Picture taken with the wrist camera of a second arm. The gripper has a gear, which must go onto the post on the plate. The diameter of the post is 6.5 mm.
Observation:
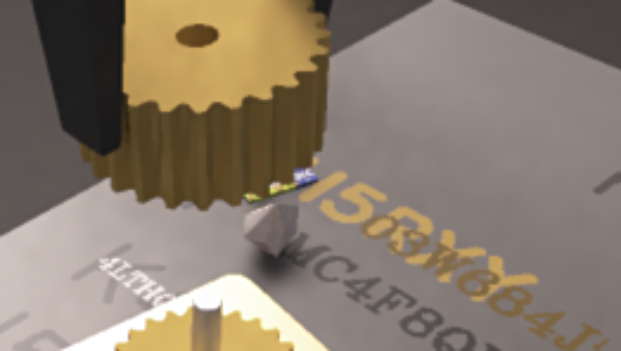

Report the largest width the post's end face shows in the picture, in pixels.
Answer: 26 px
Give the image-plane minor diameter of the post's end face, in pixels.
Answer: 17 px
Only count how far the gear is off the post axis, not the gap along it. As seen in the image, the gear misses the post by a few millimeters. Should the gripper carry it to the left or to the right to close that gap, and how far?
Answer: To the right, 2.3 mm
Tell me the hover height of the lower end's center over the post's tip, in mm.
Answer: 43.0 mm
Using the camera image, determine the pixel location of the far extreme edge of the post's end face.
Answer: (207, 291)
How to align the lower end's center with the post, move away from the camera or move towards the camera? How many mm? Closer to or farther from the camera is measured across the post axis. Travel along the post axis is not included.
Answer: away, 2.0 mm
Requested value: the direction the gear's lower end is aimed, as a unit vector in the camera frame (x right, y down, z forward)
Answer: [0.07, 0.71, 0.71]
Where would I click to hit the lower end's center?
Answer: (200, 131)
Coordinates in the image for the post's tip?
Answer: (207, 300)
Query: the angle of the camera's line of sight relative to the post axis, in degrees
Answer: 48°
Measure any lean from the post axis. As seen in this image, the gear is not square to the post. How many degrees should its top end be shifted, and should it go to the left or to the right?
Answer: 3 degrees, to the right
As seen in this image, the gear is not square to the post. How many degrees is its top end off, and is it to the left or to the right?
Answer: 3 degrees, to the left
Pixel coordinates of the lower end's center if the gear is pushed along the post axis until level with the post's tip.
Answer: (196, 306)
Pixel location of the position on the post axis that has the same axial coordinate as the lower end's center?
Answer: (213, 126)
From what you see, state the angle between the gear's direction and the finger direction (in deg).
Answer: 4°
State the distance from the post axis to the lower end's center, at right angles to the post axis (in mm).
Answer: 3.0 mm
